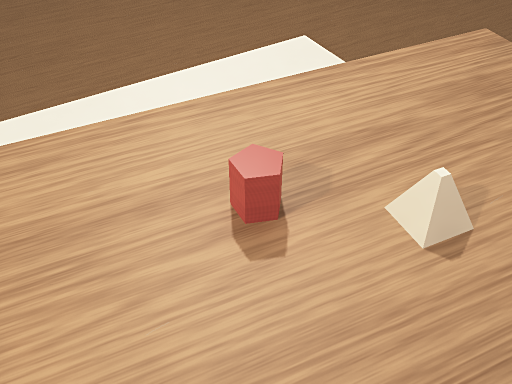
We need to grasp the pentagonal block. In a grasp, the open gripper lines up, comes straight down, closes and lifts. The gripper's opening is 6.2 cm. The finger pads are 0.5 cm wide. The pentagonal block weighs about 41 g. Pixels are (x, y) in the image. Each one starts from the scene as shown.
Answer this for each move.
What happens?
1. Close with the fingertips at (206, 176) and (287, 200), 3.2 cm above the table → It slips out as the fingers close.
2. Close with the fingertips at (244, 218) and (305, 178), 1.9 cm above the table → It slips out as the fingers close.
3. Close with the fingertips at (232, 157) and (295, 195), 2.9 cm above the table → It's held firmly, and lifts cleanly.
